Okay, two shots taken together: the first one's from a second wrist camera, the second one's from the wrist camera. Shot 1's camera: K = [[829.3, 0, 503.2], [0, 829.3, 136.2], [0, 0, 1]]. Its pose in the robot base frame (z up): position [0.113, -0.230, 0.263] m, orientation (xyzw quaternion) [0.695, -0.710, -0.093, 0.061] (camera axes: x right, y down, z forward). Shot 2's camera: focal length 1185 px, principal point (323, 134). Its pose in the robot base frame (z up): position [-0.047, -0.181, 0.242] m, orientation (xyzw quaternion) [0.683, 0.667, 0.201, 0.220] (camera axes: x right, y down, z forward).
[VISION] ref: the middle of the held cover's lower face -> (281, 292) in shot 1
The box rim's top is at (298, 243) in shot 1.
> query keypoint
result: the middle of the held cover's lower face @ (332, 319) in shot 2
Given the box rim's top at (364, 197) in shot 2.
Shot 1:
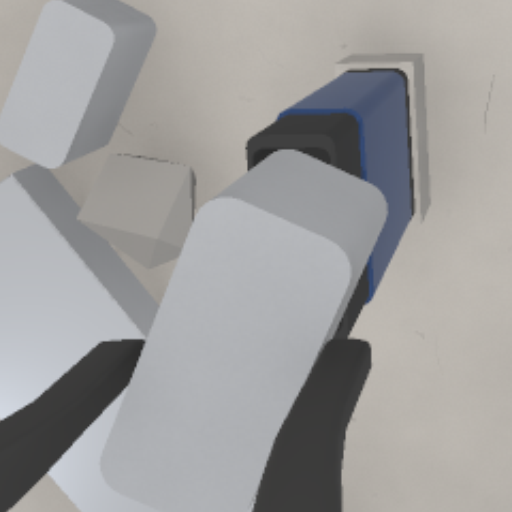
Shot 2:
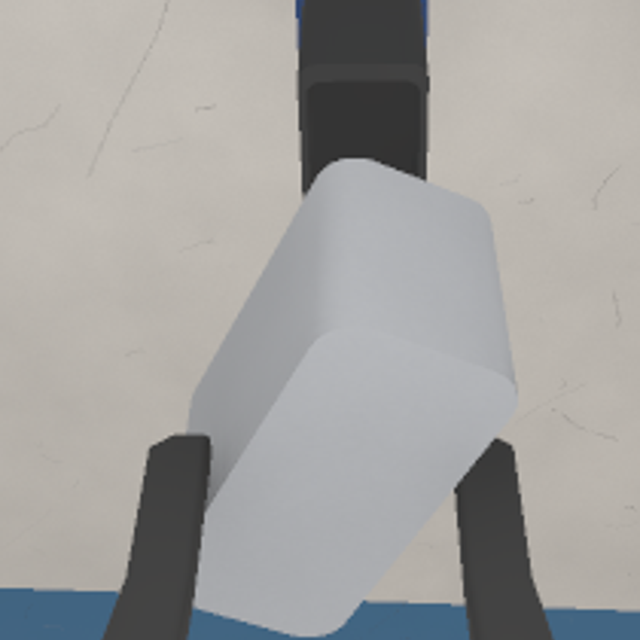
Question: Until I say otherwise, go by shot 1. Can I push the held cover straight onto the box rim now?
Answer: Not yet. Twist the held cover 26 degrees anticlockwise, as seen from its back end. Move the held cover 4.3 mm to the left. Then push it straight on.
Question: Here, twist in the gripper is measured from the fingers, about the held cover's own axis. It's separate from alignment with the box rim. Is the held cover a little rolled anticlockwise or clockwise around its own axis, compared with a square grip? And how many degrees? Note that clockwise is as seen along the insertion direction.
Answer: Clockwise, 26 degrees
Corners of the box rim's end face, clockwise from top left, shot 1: (244, 135), (334, 133), (349, 345), (264, 345)
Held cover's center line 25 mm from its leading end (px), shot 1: (227, 363)
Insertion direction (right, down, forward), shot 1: [0.04, -0.22, 0.98]
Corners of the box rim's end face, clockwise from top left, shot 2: (296, 64), (429, 62), (423, 311), (308, 312)
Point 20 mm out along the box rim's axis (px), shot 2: (365, 292)
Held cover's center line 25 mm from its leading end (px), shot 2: (329, 479)
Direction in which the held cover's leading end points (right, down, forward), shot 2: [0.02, -0.57, 0.82]
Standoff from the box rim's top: 25.0 mm
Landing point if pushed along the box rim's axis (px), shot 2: (334, 197)
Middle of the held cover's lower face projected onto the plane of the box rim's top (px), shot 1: (319, 242)
